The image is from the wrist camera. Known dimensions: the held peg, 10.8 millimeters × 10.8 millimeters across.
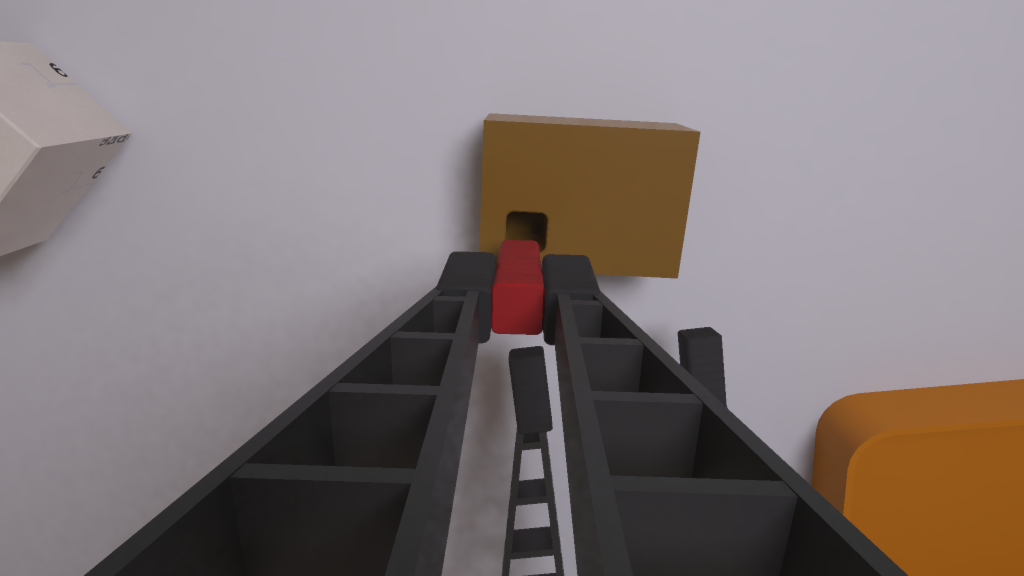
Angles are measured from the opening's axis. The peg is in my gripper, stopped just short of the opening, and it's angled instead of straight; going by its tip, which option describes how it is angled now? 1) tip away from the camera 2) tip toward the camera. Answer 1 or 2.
1
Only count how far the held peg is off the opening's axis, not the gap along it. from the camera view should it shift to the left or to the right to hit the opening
to the right
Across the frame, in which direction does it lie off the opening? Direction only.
left
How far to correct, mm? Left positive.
-1.9 mm
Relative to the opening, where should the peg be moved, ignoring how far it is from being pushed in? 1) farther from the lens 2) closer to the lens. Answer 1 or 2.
2
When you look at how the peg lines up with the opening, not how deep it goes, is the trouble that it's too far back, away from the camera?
Yes
